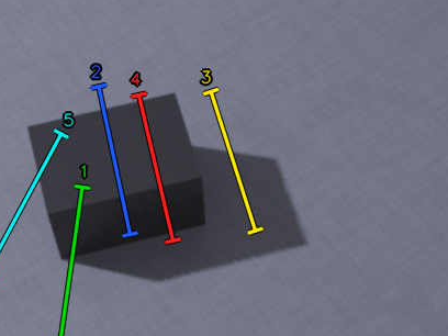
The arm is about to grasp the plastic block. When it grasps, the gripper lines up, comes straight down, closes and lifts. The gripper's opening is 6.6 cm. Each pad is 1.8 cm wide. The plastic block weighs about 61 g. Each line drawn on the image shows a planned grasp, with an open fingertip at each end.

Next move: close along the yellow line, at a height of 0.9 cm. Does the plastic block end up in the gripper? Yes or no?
No
